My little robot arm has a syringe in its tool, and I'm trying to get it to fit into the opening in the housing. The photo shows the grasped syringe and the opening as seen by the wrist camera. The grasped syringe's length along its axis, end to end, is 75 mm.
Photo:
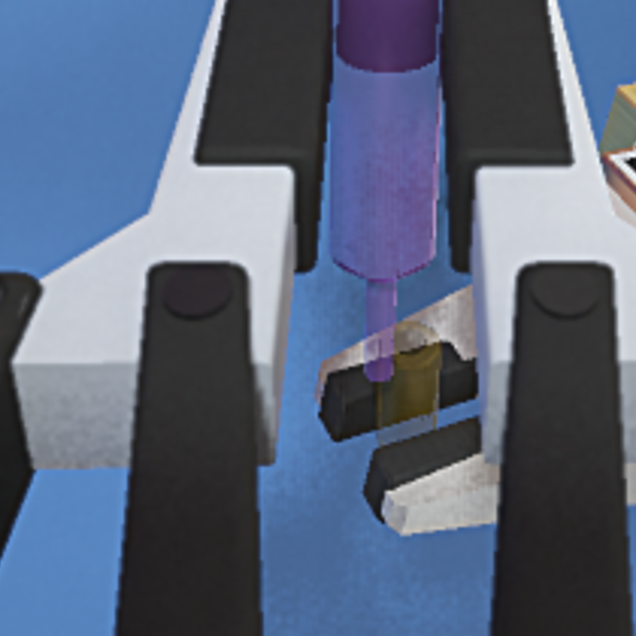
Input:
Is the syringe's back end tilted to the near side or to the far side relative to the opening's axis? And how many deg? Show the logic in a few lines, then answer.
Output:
If it were straight, the syringe would be seen about 40° from end-on
It's seen about 52° from end-on
Its back end leans 52 - 40 = 12° to the far side, so its tip points to the near side
So: 12 deg to the far side

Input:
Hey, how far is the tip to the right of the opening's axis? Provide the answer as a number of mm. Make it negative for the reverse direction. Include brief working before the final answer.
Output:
Tip at (378, 373), opening at (409, 342)
Gap along the axis ≈ 1.5 mm
Pushed straight in, it lands at (378, 382)
Its miss has a component of 30.3 px left
Scale that way ≈ 9.08 px/mm
Offset = 30.3 / 9.08 = 3.3 mm
So: -3.3

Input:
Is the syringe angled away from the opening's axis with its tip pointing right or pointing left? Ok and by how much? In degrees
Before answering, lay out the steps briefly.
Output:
Tip at (378, 373)
30 mm back along its center line: (385, 123)
If it were straight, that would be at (382, 161)
The difference has a component of 1.4 px right
At about 10.19 px/mm, that's 1.4 / 10.19 = 0.1 mm
Its back end leans asin(0.1 / 30) = 0° that way
So: 0 deg

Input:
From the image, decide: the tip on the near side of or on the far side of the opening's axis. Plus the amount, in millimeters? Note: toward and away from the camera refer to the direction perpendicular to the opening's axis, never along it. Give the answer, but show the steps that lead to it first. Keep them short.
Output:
Tip at (378, 373), opening at (409, 342)
Gap along the axis ≈ 1.5 mm
Pushed straight in, it lands at (378, 382)
Its miss has a component of 40.9 px to the near side
Scale that way ≈ 7.29 px/mm
Offset = 40.9 / 7.29 = 5.6 mm
So: 5.6 mm to the near side
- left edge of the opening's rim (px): (392, 342)
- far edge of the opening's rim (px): (410, 329)
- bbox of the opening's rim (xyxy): [392, 329, 426, 355]
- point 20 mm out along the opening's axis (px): (414, 209)
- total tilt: 12 deg
